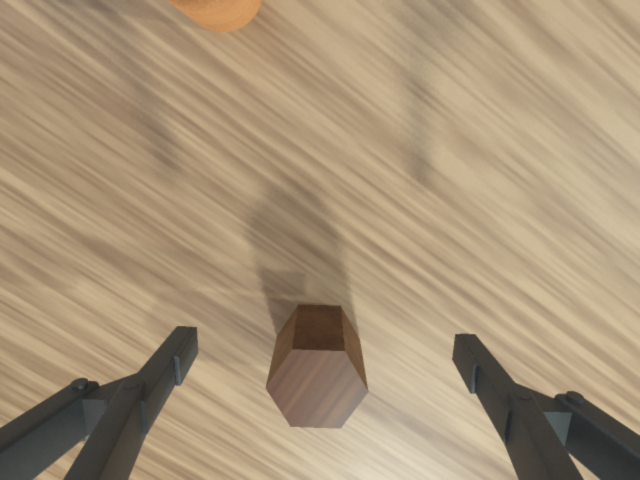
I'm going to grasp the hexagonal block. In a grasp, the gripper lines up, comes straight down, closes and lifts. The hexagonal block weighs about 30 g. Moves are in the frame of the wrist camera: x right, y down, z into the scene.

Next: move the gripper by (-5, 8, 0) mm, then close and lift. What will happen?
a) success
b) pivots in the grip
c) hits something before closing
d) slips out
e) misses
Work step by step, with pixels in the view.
Open fingertips: (186, 359) and (441, 366)
Their height above the table: 47 mm
Way in: clear.
Between the pads: nothing. They close 4 mm short of it.
Answer: e

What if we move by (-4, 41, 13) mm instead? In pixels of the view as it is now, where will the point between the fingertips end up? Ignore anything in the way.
(316, 431)
